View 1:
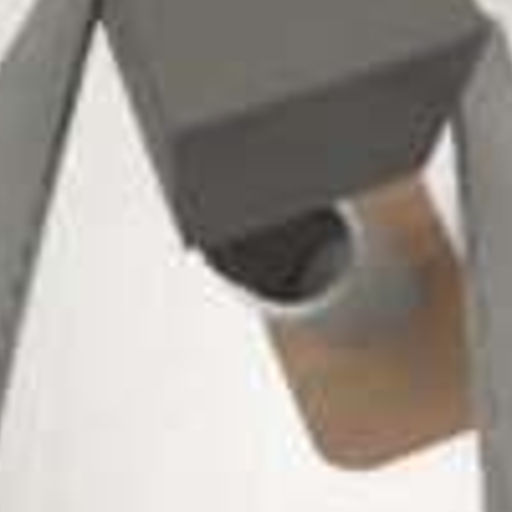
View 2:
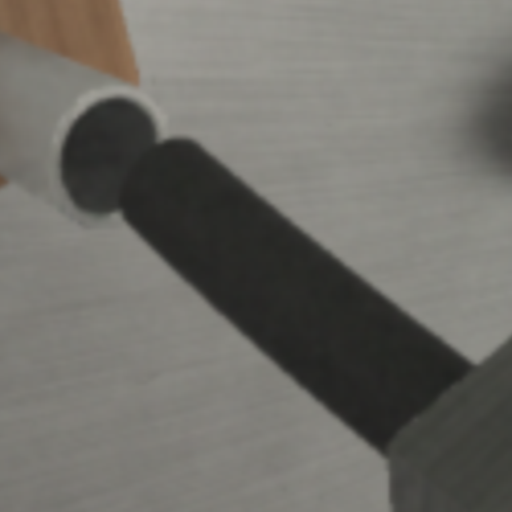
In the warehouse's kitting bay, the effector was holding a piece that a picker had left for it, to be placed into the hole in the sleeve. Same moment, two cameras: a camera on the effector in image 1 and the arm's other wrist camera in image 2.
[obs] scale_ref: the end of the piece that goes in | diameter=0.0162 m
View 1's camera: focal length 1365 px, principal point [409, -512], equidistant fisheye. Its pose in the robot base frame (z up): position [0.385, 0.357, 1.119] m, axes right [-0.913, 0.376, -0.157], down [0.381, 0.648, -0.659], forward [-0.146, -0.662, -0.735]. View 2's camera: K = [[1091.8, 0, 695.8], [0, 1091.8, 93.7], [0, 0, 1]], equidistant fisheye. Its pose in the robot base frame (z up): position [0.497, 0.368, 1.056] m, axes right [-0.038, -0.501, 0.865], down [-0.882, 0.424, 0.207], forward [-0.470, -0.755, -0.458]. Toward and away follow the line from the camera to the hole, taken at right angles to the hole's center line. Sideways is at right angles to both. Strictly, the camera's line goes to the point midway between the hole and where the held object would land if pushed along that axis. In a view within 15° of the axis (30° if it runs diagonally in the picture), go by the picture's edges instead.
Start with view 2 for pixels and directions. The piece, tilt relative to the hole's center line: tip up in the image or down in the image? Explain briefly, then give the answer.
Tip at [164, 185]
50 mm back along its center line: [401, 389]
If it were straight, that would be at [404, 297]
The difference has a component of 88.2 px down in the image
At about 8.23 px/mm, that's 88.2 / 8.23 = 10.7 mm
Its back end leans asin(10.7 / 50) = 12° that way, so its tip points up in the image
So: Up

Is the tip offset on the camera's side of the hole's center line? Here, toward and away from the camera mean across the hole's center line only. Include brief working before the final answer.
View 2: tip at [164, 185], hole at [112, 158]
View 1: tip at [251, 235], hole at [287, 244]
Let g be the gap along the axis, d the offset away from view 2's camera, and s the offset downward in view 2
s ≈ 0.3 mm
In view 2 it looks 8.7 mm out along the axis: 0.57 g + 0.82 d = 8.7
In view 1 it looks 2.1 mm across the axis (down is positive): -0.99 d - 0.15 s = 2.1
Solving: g = 18.4 mm, d = -2.2 mm
So: Yes

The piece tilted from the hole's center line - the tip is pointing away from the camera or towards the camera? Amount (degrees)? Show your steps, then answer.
If it were straight, the piece would be seen about 38° from end-on
It's seen about 49° from end-on
Its back end leans 49 - 38 = 11° away from the camera, so its tip points towards the camera
So: Towards, 11 deg

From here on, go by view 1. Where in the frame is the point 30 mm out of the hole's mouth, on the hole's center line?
[234, 205]

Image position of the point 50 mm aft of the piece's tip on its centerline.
[258, 131]

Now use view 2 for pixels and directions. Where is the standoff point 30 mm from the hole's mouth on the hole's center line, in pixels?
[221, 211]

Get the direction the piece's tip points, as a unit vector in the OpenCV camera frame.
[-0.82, -0.46, 0.35]

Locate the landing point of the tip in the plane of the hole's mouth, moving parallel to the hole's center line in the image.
[102, 154]

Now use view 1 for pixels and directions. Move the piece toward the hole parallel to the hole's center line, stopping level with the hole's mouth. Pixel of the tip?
[282, 256]
